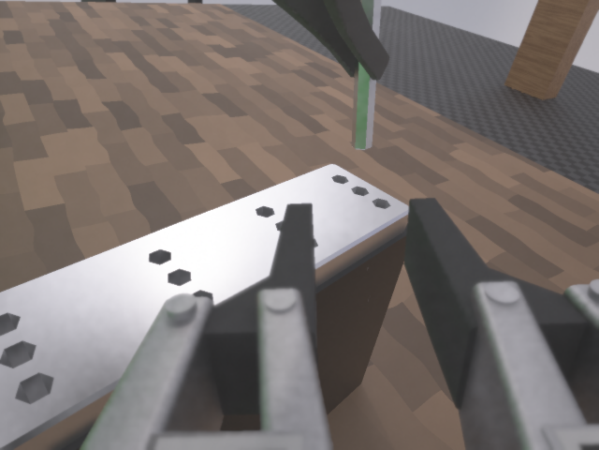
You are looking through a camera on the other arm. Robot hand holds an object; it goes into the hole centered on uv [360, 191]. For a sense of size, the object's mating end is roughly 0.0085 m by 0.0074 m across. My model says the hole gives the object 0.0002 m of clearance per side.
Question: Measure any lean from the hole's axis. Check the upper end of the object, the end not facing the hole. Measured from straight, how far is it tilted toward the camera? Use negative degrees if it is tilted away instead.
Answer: -7°
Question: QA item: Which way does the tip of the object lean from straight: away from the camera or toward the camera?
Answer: The tip leans 7° toward the camera.
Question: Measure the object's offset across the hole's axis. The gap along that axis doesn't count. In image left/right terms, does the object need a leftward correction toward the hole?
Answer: No
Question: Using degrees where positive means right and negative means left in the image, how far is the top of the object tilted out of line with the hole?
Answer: -9°
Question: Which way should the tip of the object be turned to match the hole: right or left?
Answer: Left
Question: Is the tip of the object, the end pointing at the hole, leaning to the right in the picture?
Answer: Yes
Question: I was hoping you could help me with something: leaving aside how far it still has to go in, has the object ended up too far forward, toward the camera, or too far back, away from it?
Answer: forward
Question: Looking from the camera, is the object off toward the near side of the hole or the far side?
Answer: Near side
